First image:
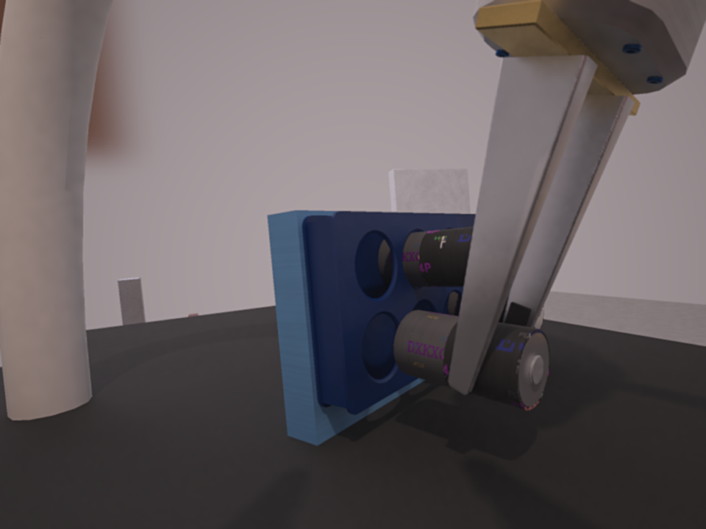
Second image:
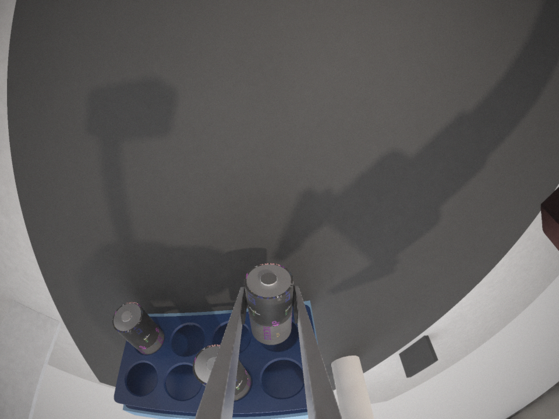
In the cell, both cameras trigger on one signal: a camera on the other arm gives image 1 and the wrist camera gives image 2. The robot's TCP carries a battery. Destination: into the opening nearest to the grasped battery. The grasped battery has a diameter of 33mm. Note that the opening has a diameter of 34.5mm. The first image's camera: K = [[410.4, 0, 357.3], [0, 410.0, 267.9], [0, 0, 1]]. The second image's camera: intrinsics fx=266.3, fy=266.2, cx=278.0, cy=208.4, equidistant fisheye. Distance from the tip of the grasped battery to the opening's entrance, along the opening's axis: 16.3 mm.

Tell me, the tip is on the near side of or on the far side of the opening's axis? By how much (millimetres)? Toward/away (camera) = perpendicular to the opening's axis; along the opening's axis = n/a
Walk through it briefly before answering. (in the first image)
The first image: tip at (414, 342), opening at (383, 346)
The second image: tip at (271, 328), opening at (278, 333)
Let g be the gap along the axis, d the offset away from the first image's camera, and s the offset downward in the first image
s ≈ -3.9 mm
In the first image it looks 15.1 mm out along the axis: 0.82 g + 0.58 d + 0.01 s = 15.1
In the second image it looks -4.6 mm across the axis (right is positive): -0.9 d + 0.43 s = -4.6
Solving: g = 16.2 mm, d = 3.2 mm
Answer: far side, 3.2 mm
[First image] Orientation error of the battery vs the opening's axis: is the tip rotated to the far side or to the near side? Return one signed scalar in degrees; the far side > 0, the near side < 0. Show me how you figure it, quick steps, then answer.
If it were straight, the battery would be seen about 59° from end-on
It's seen about 54° from end-on
Its back end leans 59 - 54 = 5° to the near side, so its tip points to the far side
Answer: 5
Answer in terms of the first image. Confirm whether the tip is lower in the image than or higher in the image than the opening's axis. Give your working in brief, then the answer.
Tip at (414, 342), opening at (383, 346)
Gap along the axis ≈ 16.3 mm
Pushed straight in, it lands at (388, 339)
Its miss has a component of 7.4 px toward the top of the picture
Scale that way ≈ 1.91 px/mm
Offset = 7.4 / 1.91 = 3.9 mm
Answer: higher
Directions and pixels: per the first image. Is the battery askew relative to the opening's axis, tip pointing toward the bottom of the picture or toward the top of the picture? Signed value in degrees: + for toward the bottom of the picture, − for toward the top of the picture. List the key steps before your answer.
Tip at (414, 342)
50 mm back along its center line: (508, 363)
If it were straight, that would be at (513, 351)
The difference has a component of 12.0 px toward the bottom of the picture
At about 2.38 px/mm, that's 12.0 / 2.38 = 5.0 mm
Its back end leans asin(5.0 / 50) = 6° that way, so its tip points toward the top of the picture
Answer: -6
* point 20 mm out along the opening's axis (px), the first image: (416, 350)
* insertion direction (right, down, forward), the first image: [-0.78, 0.03, 0.63]
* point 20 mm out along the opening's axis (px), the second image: (275, 322)
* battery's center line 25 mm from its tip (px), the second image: (270, 311)
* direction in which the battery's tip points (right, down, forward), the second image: [0.01, 0.85, 0.53]
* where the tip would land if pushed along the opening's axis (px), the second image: (273, 336)
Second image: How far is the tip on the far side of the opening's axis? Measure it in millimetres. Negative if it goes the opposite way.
-2.0
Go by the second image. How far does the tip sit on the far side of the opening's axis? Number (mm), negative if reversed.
-2.0
